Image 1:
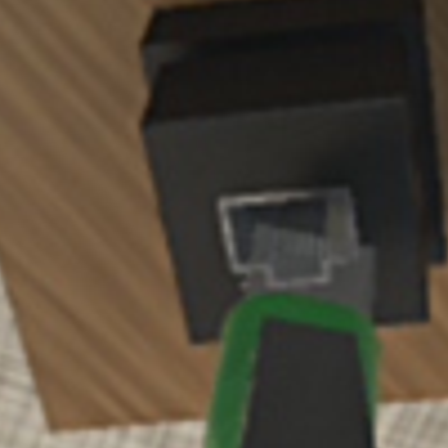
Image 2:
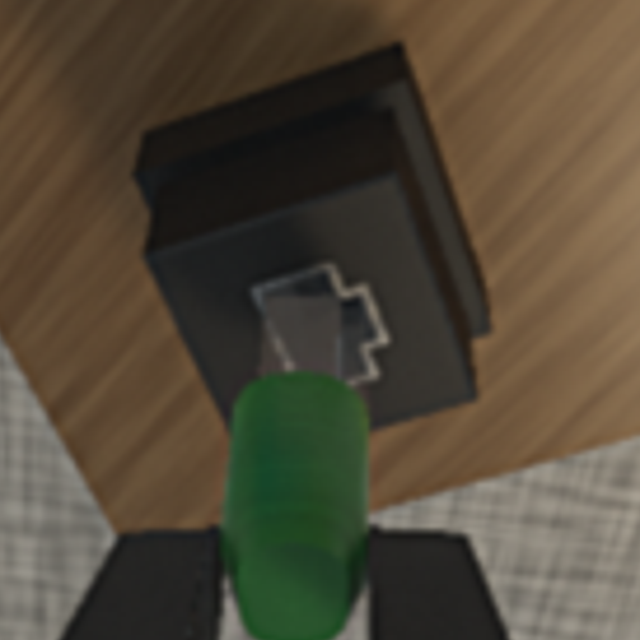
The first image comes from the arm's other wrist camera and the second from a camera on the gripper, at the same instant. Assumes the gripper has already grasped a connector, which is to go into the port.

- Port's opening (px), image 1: [289, 230]
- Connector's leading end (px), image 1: [309, 264]
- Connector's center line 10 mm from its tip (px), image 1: [303, 318]
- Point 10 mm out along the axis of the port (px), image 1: [282, 279]
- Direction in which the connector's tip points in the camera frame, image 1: [0.03, -0.62, 0.79]
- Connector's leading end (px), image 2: [305, 350]
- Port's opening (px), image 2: [315, 333]
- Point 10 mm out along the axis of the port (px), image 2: [313, 387]
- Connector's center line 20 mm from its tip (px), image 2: [299, 472]
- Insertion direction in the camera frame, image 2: [-0.01, -0.64, 0.77]
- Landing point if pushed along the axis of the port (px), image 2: [307, 311]
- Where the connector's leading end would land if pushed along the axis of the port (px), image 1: [314, 228]

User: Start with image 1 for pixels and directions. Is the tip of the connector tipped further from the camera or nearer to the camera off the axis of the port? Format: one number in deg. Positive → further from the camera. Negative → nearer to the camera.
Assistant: 0

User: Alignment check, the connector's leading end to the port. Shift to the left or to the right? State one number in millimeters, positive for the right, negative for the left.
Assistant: -2.4

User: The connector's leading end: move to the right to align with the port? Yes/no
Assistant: No

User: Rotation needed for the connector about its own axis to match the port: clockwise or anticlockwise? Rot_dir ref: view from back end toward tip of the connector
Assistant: Anticlockwise

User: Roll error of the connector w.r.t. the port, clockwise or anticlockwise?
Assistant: Clockwise
